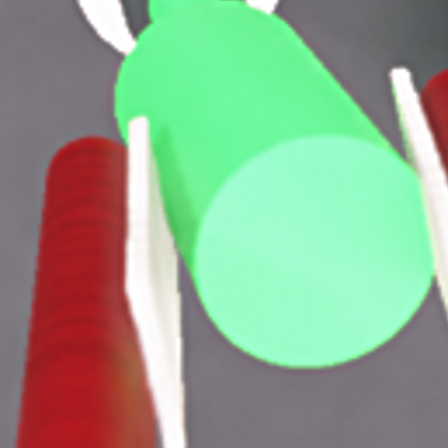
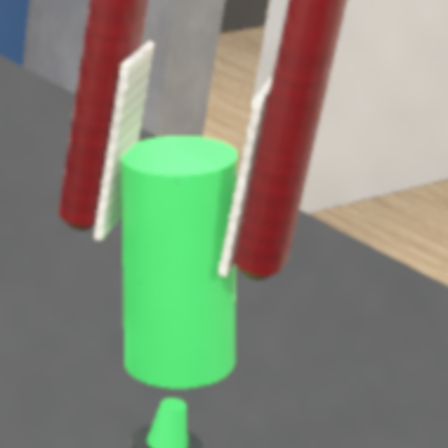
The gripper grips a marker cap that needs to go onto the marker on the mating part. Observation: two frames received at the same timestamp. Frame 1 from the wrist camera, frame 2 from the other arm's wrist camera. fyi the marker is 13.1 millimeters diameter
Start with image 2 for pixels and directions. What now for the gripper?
Tilt the marker cap's rear end 8 degrees right, pivoting on its leading end. Shift the marker cap 4 mm to the near side. Then guide it straight on.
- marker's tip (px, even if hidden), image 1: (189, 33)
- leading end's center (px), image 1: (214, 94)
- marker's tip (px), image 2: (173, 404)
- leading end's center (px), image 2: (179, 364)
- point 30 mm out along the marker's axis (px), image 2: (202, 235)
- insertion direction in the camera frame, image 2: [-0.08, 0.87, 0.49]
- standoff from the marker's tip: 5 mm
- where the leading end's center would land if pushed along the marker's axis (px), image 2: (174, 391)
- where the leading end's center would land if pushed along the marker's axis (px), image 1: (210, 73)

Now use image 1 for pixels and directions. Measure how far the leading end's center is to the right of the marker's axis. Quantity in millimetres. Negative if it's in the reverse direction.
1

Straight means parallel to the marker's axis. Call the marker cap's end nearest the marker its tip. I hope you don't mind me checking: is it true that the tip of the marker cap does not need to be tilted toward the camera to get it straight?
No
